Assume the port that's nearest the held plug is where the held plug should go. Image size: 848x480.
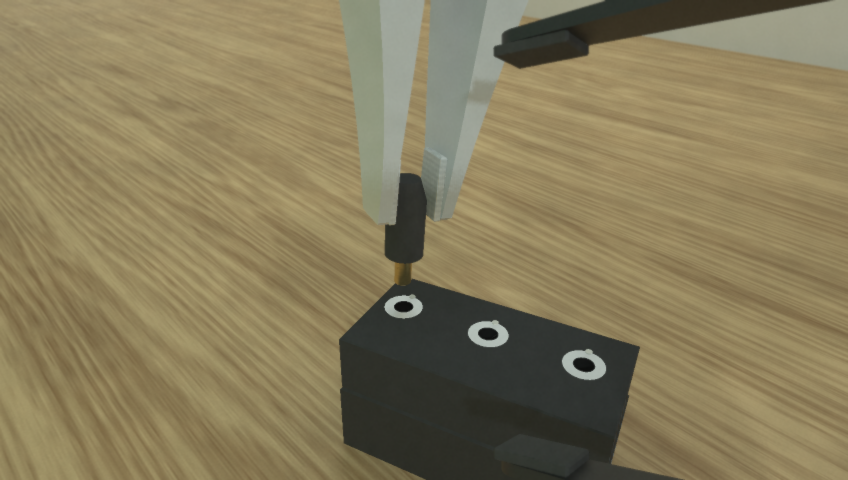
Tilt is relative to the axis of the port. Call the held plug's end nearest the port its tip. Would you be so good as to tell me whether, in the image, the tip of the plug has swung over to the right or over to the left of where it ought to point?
It has swung 2° over to the left.
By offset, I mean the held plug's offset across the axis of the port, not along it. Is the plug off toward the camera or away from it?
away
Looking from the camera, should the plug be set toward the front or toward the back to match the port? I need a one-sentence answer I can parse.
It should be set toward the front.
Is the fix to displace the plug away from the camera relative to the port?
No
